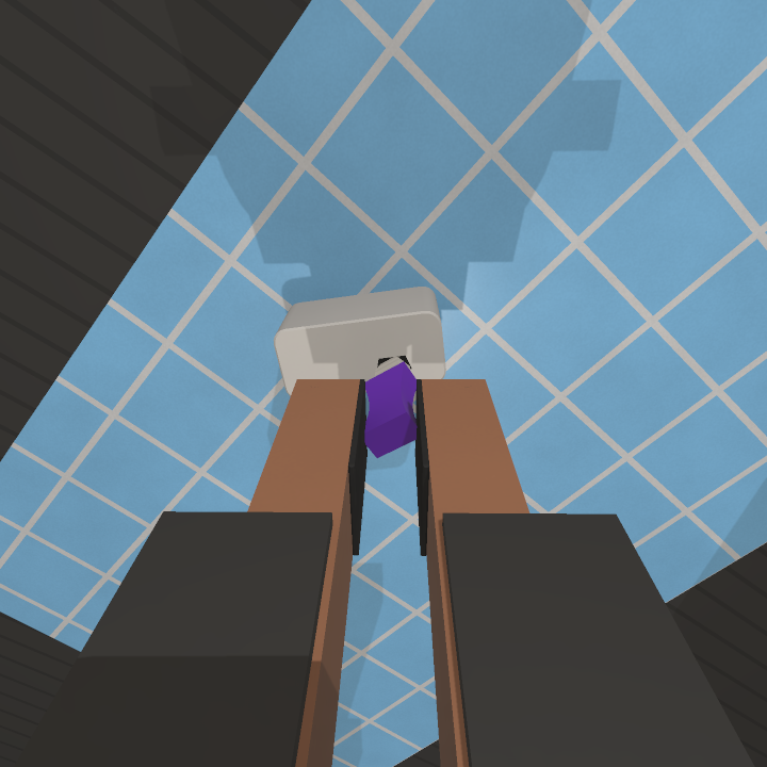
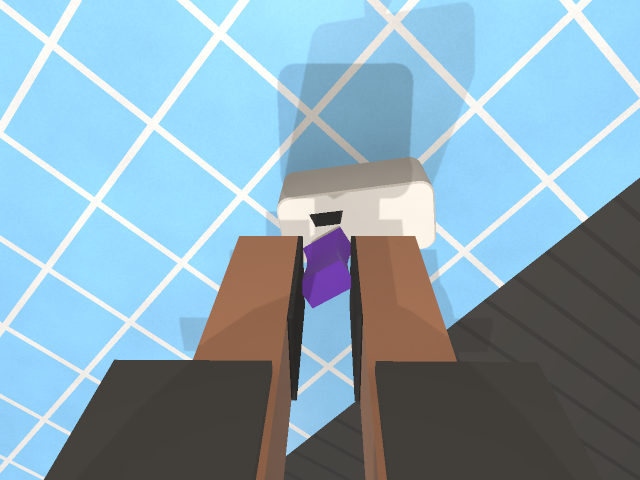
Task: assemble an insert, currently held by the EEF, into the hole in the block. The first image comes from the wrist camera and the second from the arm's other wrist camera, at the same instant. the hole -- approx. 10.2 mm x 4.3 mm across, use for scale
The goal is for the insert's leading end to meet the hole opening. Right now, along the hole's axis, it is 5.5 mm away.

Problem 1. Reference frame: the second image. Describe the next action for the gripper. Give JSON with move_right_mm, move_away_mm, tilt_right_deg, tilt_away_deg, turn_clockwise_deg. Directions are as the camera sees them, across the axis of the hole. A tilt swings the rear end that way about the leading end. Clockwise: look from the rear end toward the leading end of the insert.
{"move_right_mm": -0.7, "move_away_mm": -2.7, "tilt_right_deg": 1, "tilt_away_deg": 5, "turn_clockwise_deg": 24}
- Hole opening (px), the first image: (393, 364)
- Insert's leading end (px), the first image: (390, 363)
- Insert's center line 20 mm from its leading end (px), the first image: (391, 405)
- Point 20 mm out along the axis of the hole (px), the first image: (392, 398)
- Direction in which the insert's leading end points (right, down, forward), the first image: [0.01, -0.53, 0.85]
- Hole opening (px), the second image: (327, 218)
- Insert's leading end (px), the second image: (328, 235)
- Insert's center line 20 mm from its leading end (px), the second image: (327, 264)
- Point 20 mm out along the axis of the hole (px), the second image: (326, 250)
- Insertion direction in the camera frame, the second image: [0.02, -0.45, 0.89]
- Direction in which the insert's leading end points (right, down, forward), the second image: [0.04, -0.37, 0.93]
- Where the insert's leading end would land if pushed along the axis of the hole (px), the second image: (329, 227)
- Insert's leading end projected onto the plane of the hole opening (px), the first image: (390, 355)

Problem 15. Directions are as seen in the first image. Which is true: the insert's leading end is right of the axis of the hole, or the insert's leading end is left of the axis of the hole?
Left

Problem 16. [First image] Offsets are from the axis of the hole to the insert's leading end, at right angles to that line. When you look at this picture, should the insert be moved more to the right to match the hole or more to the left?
right

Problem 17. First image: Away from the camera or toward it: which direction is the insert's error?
Toward the camera.
